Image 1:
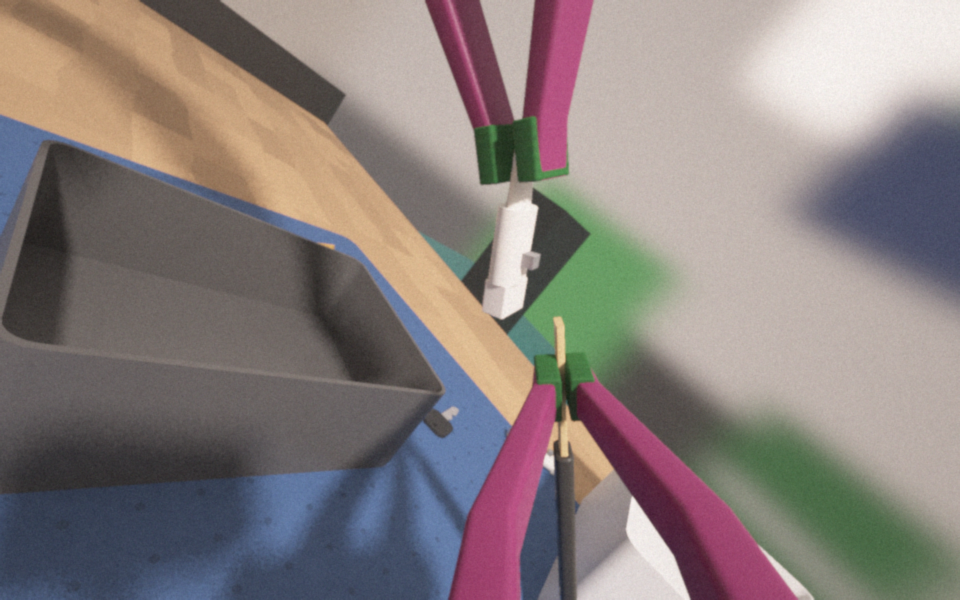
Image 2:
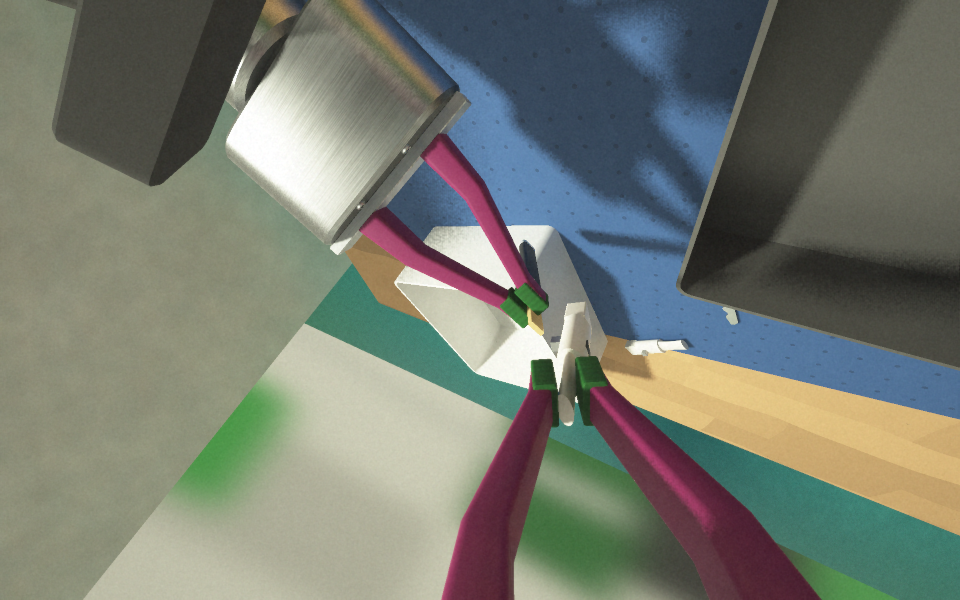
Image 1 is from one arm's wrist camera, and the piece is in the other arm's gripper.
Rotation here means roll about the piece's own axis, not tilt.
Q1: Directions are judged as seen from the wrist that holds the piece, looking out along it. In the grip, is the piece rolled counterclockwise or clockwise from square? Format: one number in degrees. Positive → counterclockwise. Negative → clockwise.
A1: 10
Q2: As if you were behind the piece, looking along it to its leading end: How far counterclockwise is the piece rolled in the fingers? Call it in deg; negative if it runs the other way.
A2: 10
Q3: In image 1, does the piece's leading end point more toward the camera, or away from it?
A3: away
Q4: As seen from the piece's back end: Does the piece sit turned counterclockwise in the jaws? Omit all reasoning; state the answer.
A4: yes
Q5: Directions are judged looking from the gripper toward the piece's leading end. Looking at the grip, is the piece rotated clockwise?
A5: no
